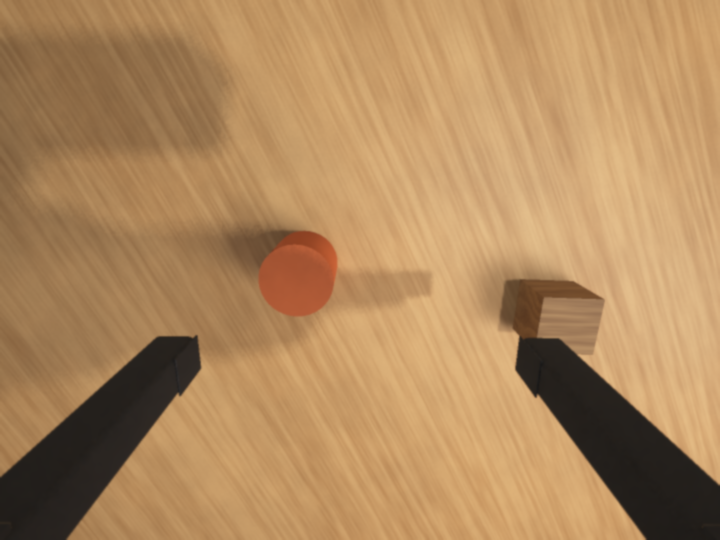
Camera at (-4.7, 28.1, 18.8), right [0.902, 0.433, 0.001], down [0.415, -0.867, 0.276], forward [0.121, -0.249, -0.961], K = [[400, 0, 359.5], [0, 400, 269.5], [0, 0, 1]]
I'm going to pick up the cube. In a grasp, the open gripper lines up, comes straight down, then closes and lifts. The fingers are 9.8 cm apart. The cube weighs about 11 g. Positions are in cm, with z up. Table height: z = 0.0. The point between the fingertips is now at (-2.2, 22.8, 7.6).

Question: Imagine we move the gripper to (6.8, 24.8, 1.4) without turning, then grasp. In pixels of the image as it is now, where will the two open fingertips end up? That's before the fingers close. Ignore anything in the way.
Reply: (445, 329) and (652, 330)

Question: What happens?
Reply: It's held firmly, and lifts cleanly.
